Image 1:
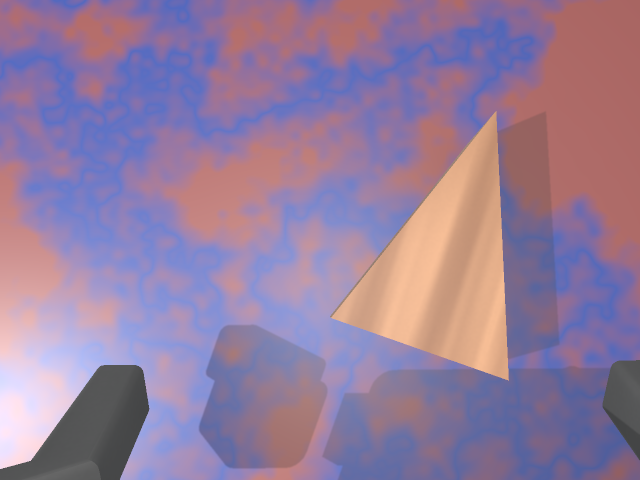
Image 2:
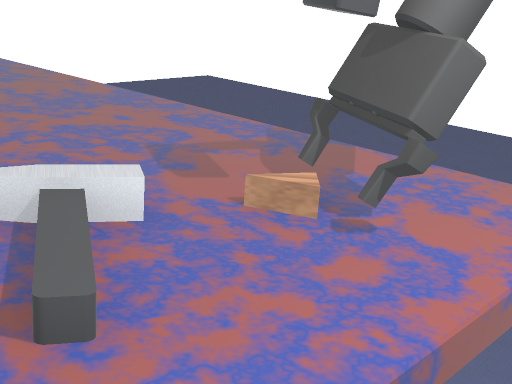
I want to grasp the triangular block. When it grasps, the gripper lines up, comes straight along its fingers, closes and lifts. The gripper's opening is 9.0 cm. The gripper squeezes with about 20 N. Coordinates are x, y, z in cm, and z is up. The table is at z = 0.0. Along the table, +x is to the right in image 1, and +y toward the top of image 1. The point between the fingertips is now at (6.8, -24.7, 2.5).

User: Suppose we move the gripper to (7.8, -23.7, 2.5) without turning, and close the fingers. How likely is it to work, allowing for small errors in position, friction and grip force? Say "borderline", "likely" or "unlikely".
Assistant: unlikely
